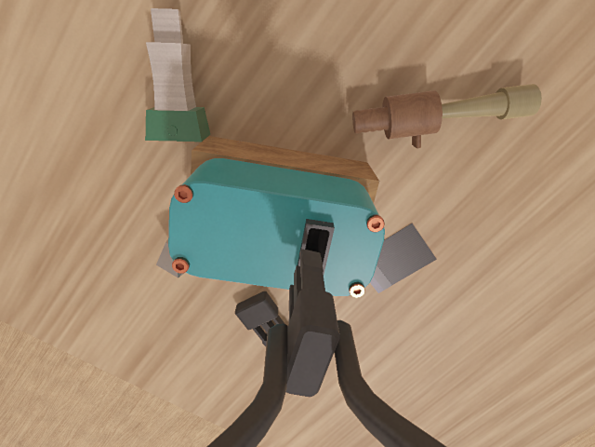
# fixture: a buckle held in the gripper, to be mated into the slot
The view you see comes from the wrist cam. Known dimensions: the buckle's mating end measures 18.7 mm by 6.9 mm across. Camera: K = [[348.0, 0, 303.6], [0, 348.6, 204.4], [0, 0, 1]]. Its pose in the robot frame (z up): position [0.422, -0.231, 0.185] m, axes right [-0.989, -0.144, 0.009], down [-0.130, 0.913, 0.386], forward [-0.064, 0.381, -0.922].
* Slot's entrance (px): (314,252)
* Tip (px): (304,271)
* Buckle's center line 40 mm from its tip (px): (309,362)
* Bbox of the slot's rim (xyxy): [300, 227, 330, 275]
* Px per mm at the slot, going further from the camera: 2.3
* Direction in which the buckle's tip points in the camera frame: [-0.03, -0.39, 0.92]
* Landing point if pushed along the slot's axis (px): (304,257)
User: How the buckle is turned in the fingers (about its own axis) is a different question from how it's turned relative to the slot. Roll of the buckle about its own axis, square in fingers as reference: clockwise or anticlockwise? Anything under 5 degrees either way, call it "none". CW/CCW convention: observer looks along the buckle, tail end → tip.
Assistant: Clockwise
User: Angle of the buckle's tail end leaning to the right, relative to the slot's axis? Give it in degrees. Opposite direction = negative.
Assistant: 1
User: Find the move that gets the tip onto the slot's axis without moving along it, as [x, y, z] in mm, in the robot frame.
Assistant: [-3.7, -2.7, 0.0]
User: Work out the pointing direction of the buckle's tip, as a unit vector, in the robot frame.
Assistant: [0.02, 0.00, -1.00]
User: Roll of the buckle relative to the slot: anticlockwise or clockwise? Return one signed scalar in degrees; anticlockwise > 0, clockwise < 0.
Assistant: -5
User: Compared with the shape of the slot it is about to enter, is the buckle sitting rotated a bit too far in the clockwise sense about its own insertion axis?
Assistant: Yes
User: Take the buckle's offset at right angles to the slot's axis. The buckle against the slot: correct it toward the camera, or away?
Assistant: toward the camera
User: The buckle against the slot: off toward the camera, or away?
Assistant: away
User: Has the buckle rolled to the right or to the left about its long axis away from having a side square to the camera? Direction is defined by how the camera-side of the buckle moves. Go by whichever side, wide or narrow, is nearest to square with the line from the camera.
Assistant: Right
